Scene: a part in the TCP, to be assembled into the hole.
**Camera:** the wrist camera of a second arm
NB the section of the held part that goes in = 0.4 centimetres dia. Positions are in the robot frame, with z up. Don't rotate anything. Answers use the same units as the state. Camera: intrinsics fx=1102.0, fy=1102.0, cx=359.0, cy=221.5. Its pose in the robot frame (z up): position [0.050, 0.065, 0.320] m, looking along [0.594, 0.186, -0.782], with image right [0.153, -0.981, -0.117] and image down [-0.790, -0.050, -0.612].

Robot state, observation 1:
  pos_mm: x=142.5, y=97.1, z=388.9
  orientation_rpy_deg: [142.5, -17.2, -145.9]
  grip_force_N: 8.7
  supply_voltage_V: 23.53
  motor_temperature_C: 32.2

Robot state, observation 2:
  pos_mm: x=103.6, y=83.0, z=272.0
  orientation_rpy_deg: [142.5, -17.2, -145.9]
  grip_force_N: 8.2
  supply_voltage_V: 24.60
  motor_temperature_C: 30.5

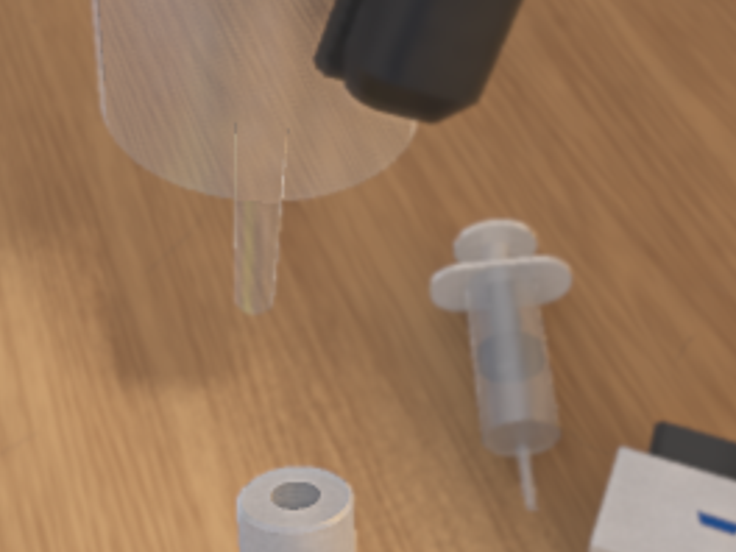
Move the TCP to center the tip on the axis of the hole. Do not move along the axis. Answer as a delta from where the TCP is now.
x=0.8, y=-2.7, z=-0.5
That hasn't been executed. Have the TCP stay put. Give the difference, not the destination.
x=0.0, y=0.0, z=0.0
